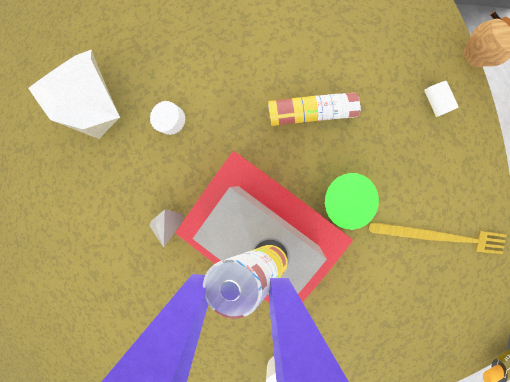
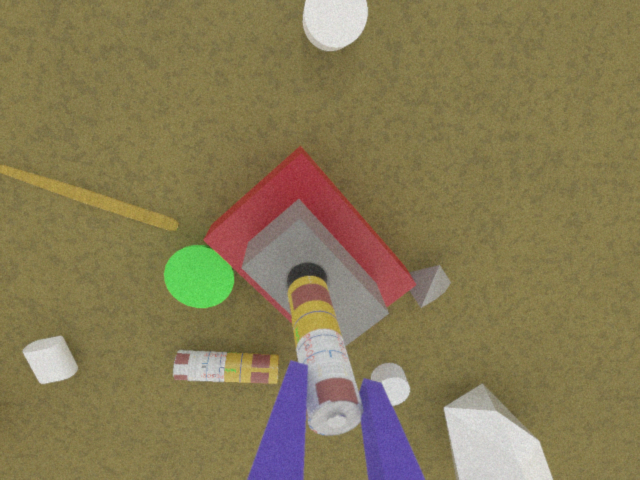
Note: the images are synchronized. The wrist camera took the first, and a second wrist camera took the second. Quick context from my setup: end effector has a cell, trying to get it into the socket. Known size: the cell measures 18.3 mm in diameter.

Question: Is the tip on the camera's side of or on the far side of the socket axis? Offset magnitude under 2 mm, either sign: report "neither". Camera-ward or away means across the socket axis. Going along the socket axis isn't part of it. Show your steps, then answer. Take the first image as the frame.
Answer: The first image: tip at (269, 262), socket at (270, 257)
The second image: tip at (307, 291), socket at (307, 282)
Let g be the gap along the axis, d the offset away from the first image's camera, and s the offset to the right in the first image
s ≈ 0.2 mm
In the first image it looks 2.8 mm out along the axis: 0.27 g + 0.96 d = 2.8
In the second image it looks 4.4 mm out along the axis: 0.45 g - 0.82 d - 0.36 s = 4.4
Solving: g = 10.1 mm, d = 0.1 mm
=> neither

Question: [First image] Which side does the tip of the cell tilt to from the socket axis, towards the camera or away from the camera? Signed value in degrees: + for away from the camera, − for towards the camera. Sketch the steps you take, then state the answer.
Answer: Tip at (269, 262)
50 mm back along its center line: (244, 280)
If it were straight, that would be at (264, 302)
The difference has a component of 17.6 px towards the camera
At about 2.63 px/mm, that's 17.6 / 2.63 = 6.7 mm
Its back end leans asin(6.7 / 50) = 8° that way, so its tip points away from the camera
=> 8
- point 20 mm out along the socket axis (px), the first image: (268, 268)
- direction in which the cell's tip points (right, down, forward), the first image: [0.23, 0.12, 0.97]
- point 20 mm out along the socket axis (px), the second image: (309, 303)
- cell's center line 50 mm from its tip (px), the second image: (327, 380)
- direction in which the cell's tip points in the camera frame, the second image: [-0.17, -0.52, 0.84]
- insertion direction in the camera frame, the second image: [-0.07, -0.36, 0.93]
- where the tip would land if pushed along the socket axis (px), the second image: (306, 281)
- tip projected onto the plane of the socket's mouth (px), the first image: (270, 257)

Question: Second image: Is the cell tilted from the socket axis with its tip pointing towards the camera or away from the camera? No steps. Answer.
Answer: towards

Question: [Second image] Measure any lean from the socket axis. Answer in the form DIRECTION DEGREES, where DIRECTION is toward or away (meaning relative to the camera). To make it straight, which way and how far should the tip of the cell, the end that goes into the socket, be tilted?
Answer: away 11
